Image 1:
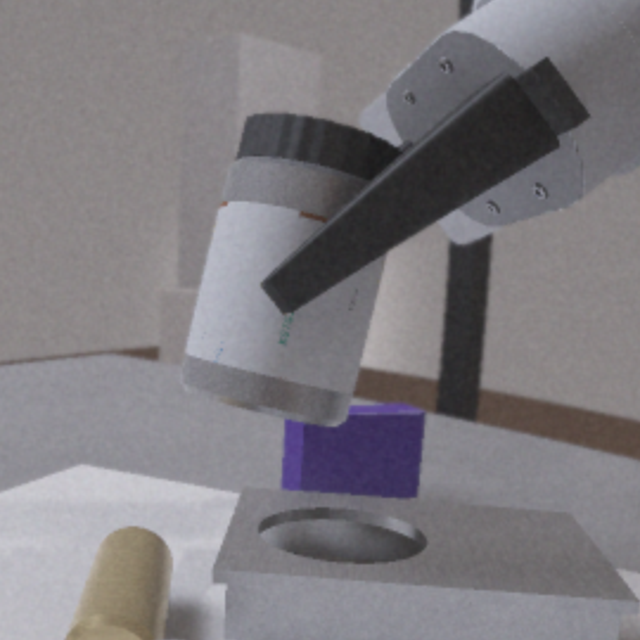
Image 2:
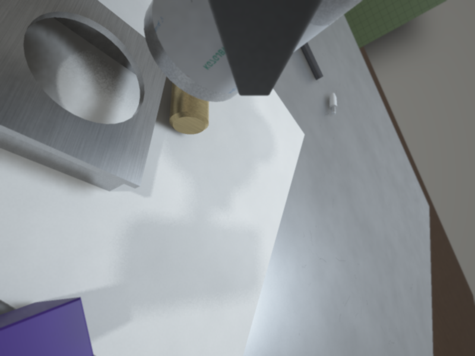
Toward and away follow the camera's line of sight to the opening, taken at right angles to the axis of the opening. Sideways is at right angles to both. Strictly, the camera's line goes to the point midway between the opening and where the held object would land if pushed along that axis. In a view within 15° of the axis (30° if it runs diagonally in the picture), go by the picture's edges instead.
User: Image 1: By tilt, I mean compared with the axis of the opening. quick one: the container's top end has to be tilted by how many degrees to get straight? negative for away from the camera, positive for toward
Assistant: +6°
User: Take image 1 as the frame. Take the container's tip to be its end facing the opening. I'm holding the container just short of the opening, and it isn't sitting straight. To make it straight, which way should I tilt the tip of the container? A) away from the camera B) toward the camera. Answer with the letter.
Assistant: A
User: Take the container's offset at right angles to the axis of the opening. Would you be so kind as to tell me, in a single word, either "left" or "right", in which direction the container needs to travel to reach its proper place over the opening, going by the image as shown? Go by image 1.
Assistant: right
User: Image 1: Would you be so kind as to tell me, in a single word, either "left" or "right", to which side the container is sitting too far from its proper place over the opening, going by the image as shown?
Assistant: left
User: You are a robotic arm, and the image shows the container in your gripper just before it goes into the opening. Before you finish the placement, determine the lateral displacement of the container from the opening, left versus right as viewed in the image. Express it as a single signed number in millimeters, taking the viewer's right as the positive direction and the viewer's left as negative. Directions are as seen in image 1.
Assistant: -25 mm
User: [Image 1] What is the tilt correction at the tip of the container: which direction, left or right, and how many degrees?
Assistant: Right, 10°
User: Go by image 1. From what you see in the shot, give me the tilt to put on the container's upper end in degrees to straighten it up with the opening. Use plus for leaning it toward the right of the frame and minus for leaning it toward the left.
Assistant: -10°
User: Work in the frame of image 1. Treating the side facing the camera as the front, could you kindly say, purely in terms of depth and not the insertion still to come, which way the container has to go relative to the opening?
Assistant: Toward the back
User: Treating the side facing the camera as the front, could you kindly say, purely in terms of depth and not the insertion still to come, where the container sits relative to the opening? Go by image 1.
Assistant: In front of it
